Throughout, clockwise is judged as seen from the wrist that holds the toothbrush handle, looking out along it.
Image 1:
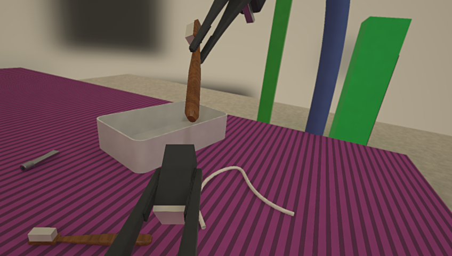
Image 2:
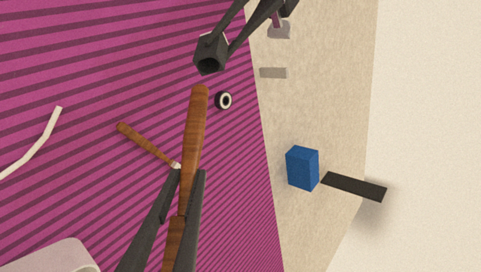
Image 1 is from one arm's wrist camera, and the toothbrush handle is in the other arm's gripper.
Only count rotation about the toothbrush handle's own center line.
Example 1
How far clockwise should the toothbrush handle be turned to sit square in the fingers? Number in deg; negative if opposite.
0
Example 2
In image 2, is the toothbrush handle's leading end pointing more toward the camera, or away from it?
Away
